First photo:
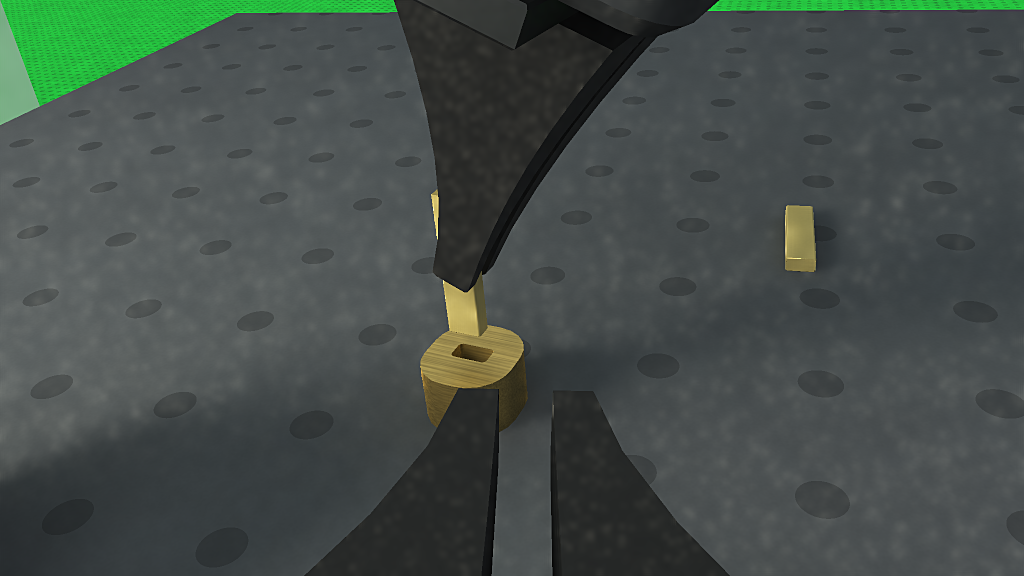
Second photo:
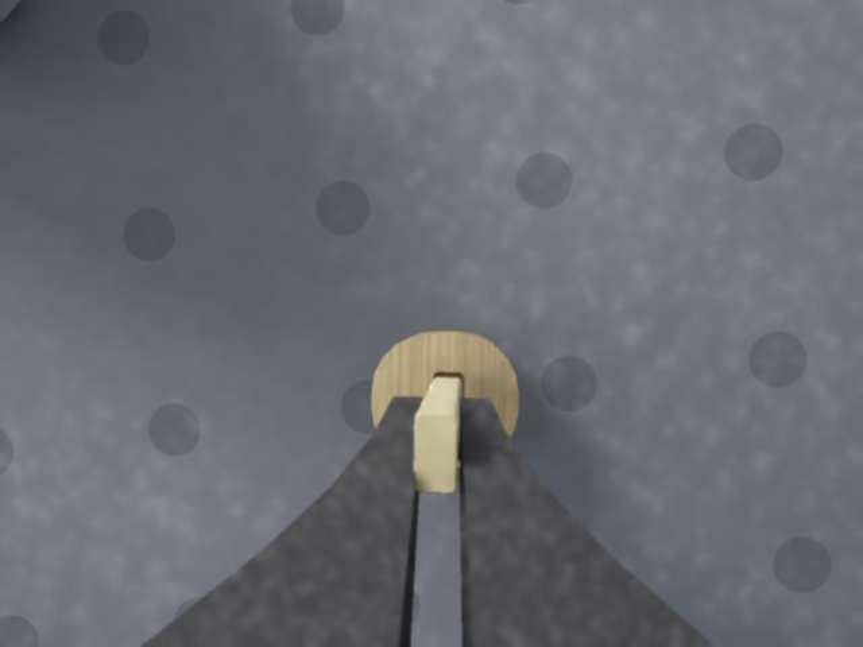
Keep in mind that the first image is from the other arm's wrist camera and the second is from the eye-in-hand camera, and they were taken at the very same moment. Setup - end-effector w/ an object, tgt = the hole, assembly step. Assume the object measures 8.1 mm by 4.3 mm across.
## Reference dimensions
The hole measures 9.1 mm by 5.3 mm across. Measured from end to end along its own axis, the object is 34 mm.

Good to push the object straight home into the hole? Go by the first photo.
Yes. It's lined up and straight, so push it straight in.
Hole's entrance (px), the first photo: (472, 352)
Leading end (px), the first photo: (468, 329)
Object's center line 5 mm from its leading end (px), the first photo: (466, 310)
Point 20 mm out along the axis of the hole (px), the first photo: (463, 278)
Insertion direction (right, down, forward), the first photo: [0.08, 0.85, 0.52]
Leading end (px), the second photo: (446, 403)
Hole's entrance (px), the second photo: (448, 399)
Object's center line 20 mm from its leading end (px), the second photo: (441, 427)
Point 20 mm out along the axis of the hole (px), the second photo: (443, 419)
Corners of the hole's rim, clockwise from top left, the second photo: (432, 371), (464, 372), (463, 426), (431, 425)
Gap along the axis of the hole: 6.6 mm
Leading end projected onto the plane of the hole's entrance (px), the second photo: (448, 397)
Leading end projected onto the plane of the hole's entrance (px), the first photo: (471, 352)
